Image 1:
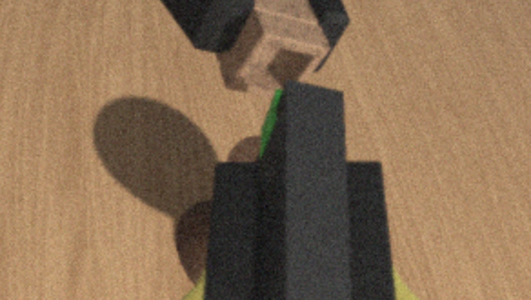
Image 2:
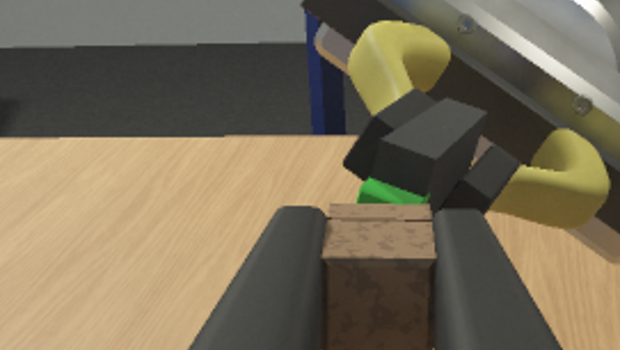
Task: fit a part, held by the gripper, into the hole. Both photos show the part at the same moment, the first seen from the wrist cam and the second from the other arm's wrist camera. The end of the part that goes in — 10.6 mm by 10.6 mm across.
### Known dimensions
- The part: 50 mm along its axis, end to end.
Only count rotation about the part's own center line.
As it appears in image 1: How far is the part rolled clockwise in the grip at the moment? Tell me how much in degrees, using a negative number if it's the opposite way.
17.0

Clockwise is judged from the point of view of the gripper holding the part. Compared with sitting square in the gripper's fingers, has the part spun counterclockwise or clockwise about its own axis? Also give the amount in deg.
clockwise, 17.0°
